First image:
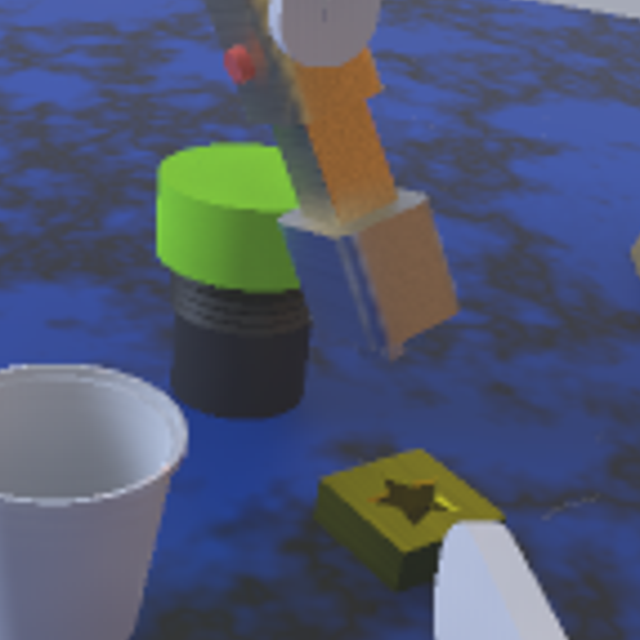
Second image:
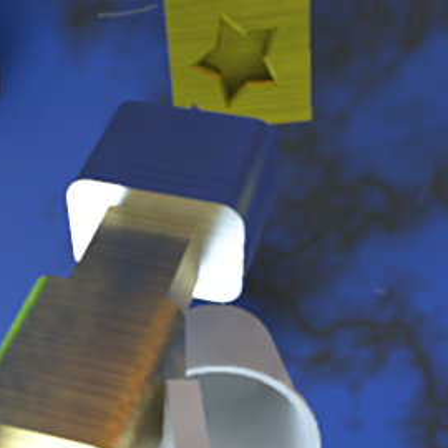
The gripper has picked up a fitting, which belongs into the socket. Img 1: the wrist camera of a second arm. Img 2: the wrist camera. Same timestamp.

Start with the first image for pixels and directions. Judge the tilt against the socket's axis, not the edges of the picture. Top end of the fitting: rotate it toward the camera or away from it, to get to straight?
Toward
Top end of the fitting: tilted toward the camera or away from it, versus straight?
Away
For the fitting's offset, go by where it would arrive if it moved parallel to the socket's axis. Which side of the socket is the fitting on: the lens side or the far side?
the far side
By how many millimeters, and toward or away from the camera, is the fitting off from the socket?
2.2 mm away from the camera.
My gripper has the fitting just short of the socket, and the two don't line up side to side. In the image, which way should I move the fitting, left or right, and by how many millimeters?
Right, 8.3 mm
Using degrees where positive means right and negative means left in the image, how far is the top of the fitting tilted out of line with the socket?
-24°
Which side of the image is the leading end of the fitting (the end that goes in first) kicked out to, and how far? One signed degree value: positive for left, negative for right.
-24°
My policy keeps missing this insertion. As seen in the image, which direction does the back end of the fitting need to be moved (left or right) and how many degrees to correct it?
Right, 24 degrees
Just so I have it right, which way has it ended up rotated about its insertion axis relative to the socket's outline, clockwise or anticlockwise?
Clockwise
